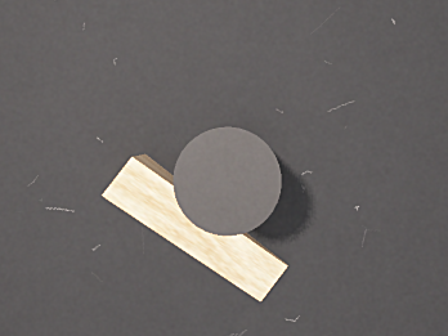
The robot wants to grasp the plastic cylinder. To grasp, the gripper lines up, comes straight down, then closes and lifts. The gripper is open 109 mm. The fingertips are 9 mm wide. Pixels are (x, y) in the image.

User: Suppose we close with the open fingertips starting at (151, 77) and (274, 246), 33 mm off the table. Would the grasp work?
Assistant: Yes.
